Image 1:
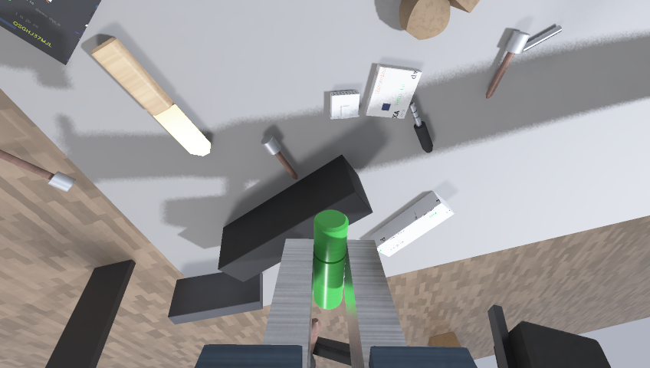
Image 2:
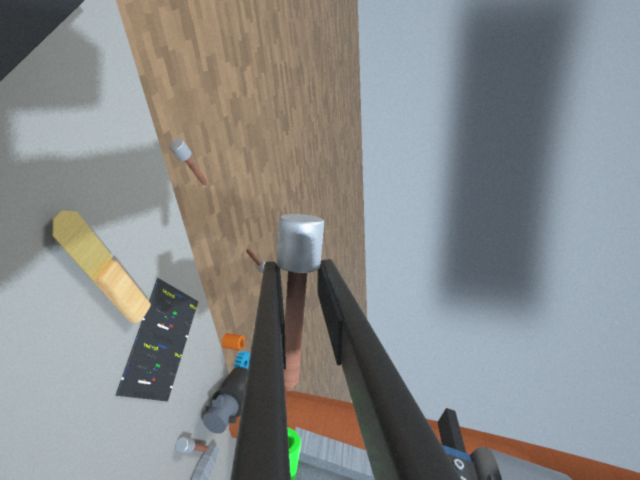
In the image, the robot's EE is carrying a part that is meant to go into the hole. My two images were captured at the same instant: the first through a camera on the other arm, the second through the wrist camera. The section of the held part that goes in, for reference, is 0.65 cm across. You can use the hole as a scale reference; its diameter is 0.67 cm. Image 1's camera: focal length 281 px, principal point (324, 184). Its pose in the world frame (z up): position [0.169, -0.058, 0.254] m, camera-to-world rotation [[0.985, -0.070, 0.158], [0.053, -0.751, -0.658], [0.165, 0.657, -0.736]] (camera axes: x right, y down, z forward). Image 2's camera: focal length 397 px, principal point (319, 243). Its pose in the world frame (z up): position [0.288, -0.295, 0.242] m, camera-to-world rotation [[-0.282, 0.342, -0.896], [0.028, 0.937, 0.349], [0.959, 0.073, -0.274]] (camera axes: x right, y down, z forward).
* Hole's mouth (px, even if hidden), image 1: (327, 297)
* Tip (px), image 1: (315, 320)
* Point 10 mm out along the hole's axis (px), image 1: (327, 310)
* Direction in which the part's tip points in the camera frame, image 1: [0.17, -0.80, -0.57]
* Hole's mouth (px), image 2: (283, 440)
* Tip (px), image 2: (288, 389)
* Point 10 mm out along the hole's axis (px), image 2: (286, 420)
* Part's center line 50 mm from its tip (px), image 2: (299, 255)
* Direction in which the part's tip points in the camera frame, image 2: [-0.09, 0.97, 0.25]
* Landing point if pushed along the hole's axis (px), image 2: (283, 428)
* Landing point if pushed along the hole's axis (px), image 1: (316, 294)
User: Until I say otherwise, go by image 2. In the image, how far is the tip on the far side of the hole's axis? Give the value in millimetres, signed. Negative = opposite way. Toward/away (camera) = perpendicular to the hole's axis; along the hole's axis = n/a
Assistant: +5.3
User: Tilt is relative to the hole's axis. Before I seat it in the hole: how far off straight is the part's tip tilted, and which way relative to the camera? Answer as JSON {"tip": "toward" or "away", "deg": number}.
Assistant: {"tip": "toward", "deg": 8.8}
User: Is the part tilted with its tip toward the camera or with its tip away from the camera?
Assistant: It's tilted 8.8° with its tip toward the camera.
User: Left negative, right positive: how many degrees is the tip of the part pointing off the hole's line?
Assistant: 3.1°
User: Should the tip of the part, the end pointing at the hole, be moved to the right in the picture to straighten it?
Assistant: No
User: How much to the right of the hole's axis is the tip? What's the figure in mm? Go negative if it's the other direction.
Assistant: -0.8
